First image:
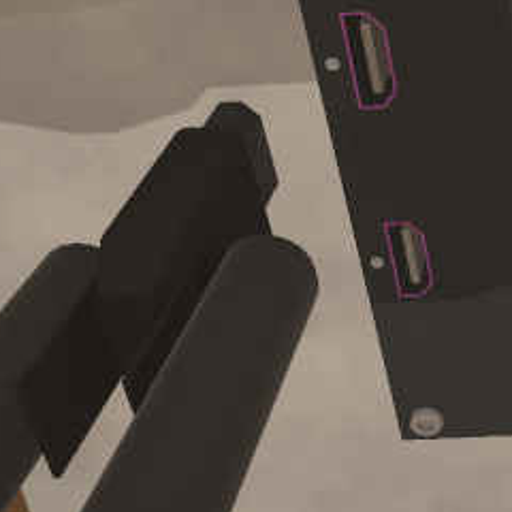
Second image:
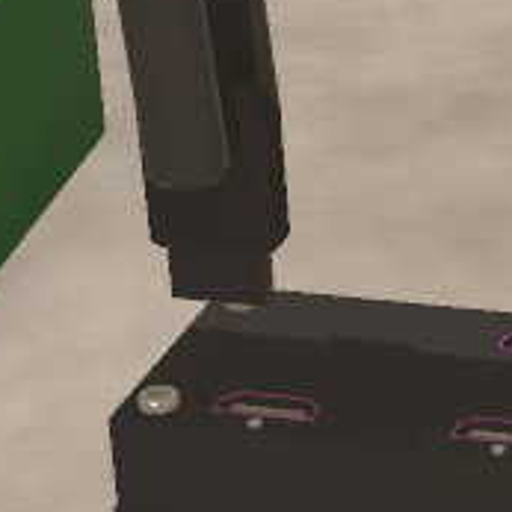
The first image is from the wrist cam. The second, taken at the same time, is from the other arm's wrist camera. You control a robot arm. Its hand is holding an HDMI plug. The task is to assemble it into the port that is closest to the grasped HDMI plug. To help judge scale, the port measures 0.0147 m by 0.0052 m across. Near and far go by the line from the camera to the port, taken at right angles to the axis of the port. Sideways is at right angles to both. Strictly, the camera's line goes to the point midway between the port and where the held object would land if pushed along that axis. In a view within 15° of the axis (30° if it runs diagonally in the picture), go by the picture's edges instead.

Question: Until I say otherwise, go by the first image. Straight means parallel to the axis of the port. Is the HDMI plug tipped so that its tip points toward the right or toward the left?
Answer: Its tip points toward the right.
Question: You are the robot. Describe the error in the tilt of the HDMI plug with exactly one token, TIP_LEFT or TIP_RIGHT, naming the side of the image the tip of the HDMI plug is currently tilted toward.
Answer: TIP_RIGHT
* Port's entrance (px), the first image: [370, 61]
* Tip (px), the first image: [252, 149]
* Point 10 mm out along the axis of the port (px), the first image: [356, 96]
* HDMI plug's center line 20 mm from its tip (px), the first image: [192, 252]
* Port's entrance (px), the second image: [268, 405]
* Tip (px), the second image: [226, 295]
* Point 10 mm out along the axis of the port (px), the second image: [264, 346]
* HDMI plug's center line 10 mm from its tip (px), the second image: [220, 232]
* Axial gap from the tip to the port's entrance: 23 mm
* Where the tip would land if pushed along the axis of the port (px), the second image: [237, 440]
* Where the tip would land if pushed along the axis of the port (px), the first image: [299, 60]
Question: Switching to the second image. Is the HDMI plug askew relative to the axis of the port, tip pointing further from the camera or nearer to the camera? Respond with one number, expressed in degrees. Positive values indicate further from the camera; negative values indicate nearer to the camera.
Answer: 2
